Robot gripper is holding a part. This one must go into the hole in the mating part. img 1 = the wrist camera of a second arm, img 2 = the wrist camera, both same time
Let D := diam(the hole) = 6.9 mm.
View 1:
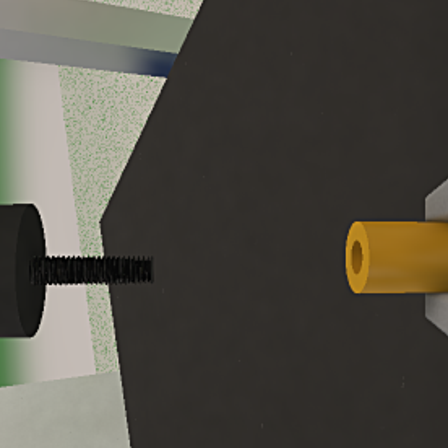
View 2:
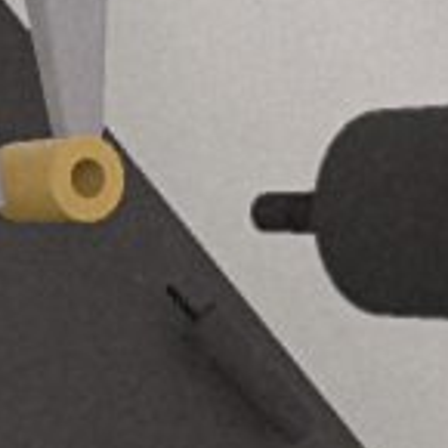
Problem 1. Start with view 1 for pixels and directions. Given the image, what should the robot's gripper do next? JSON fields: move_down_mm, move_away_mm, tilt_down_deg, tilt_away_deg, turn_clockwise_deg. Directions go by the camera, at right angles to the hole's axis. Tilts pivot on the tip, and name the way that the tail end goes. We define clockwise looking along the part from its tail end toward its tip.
{"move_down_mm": -2.5, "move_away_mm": -6.7, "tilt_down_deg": 0, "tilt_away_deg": 0, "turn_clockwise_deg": 0}
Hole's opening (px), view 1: (356, 257)
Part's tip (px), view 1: (153, 270)
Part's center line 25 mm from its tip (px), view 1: (22, 270)
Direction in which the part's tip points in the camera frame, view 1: [0.99, 0.00, 0.16]
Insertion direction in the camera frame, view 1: [0.99, 0.00, 0.16]
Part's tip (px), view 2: (264, 212)
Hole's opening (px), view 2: (88, 178)
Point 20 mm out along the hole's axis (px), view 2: (157, 174)
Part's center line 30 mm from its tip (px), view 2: (431, 212)
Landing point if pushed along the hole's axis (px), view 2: (107, 213)
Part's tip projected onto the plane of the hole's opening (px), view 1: (346, 269)
